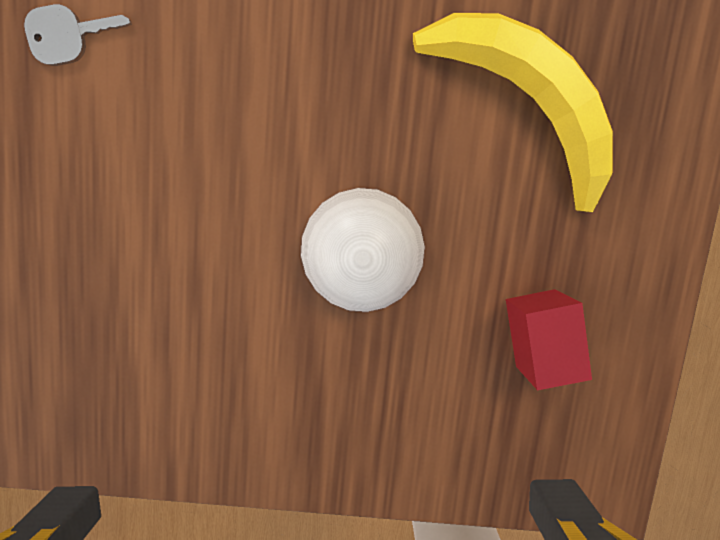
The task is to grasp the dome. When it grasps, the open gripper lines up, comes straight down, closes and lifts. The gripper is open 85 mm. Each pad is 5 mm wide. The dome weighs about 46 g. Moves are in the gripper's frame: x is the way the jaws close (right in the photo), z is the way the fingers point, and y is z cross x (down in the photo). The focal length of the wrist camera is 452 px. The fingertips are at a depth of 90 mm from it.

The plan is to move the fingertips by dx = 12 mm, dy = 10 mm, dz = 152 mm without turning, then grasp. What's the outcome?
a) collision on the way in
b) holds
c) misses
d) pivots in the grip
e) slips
c

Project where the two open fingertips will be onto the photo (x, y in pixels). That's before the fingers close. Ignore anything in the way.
(286, 325) and (446, 323)

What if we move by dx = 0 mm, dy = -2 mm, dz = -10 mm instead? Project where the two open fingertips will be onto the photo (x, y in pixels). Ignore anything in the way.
(69, 530) and (549, 523)

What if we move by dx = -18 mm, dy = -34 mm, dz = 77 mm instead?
(161, 270) and (402, 266)

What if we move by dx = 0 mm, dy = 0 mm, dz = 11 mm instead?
(127, 469) and (511, 464)
